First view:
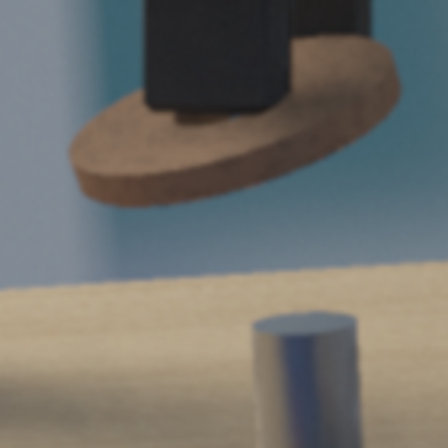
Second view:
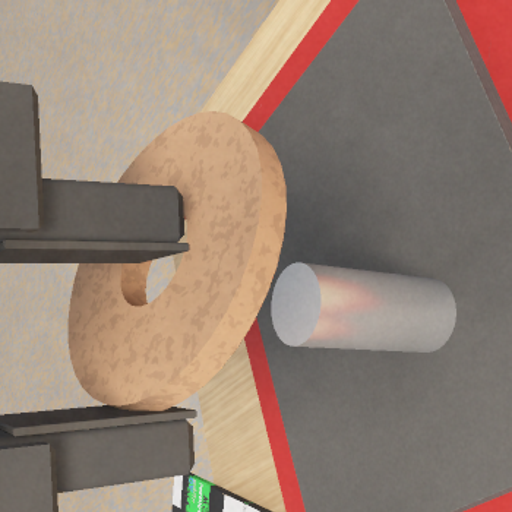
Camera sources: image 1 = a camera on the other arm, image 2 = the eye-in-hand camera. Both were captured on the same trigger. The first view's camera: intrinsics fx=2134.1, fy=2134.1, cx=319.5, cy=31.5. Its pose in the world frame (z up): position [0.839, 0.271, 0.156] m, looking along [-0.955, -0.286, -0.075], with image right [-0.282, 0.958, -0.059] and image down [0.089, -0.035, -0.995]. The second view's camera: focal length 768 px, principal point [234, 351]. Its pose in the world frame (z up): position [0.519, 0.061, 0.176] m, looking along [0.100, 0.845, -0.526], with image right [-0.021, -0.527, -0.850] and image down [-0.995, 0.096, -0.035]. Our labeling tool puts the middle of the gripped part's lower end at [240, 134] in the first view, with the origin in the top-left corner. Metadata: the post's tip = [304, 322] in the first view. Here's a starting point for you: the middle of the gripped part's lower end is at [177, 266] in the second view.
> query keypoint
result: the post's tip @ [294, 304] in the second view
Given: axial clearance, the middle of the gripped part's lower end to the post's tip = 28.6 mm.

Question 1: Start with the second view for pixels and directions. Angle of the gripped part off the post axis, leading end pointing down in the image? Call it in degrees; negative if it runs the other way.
16
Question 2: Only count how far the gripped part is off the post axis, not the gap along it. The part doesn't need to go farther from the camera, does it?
Yes, it does.
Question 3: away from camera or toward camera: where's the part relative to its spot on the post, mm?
toward camera, 6.2 mm
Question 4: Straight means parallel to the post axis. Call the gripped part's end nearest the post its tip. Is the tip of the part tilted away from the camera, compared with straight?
Yes
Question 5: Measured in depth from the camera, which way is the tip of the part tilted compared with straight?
Away from the camera
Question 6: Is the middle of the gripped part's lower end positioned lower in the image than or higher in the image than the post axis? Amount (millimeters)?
higher, 4.6 mm
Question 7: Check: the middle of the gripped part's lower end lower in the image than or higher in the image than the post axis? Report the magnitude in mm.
higher, 4.6 mm
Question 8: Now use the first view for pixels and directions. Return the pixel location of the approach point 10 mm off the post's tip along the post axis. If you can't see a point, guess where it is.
[300, 255]
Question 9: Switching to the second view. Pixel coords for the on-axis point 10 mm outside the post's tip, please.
[250, 300]
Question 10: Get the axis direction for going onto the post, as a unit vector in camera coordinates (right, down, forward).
[0.85, 0.03, 0.53]
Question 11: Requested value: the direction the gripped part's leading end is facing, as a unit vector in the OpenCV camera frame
[0.73, 0.30, 0.61]
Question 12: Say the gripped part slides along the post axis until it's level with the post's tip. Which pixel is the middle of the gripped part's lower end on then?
[317, 281]
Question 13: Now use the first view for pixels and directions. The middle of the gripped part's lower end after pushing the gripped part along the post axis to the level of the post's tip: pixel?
[252, 327]
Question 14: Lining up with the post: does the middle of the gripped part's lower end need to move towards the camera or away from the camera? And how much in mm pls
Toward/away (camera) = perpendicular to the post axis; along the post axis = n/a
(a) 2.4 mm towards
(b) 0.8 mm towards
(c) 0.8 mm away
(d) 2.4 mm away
c
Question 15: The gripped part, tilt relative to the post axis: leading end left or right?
right
